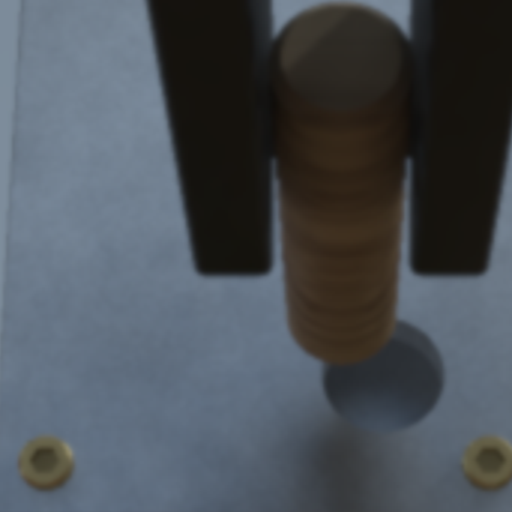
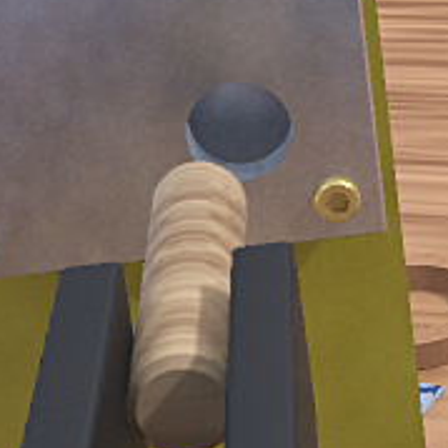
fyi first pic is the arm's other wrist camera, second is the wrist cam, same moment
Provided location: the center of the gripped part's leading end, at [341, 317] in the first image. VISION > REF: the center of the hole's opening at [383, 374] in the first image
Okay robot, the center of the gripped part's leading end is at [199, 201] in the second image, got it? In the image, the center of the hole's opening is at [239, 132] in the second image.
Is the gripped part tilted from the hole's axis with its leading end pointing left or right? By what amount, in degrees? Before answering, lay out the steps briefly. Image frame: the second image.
Leading end at [199, 201]
30 mm back along its center line: [189, 331]
If it were straight, that would be at [189, 331]
The difference has a component of 0.0 px left
At about 10.61 px/mm, that's 0.0 / 10.61 = 0.0 mm
Its tail end leans asin(0.0 / 30) = 0° that way
Answer: 0°
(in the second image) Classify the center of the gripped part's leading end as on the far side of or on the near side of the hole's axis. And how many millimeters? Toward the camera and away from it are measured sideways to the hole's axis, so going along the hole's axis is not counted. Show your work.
The second image: leading end at [199, 201], hole at [239, 132]
The first image: leading end at [341, 317], hole at [383, 374]
Let g be the gap along the axis, d the offset away from the second image's camera, and s the offset to the right in the second image
s ≈ -4.0 mm
In the second image it looks 7.6 mm out along the axis: 0.38 g + 0.93 d + 0.02 s = 7.6
In the first image it looks 5.0 mm out along the axis: 0.37 g - 0.92 d - 0.11 s = 5.0
Solving: g = 16.3 mm, d = 1.6 mm
Answer: 1.6 mm to the far side
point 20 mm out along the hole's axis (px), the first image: [388, 292]
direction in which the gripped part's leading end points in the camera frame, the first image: [0.00, 0.30, 0.95]
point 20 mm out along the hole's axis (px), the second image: [236, 202]
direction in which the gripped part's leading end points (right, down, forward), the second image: [-0.06, -0.30, 0.95]
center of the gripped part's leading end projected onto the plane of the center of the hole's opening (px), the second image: [204, 143]
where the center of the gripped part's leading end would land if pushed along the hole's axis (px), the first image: [341, 382]
